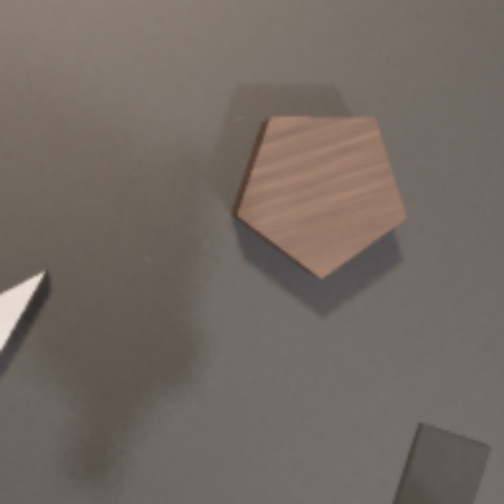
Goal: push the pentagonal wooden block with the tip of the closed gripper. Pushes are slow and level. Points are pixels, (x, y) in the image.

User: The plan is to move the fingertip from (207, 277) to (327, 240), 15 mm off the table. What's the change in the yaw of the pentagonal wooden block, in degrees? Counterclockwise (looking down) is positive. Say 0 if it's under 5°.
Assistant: 18
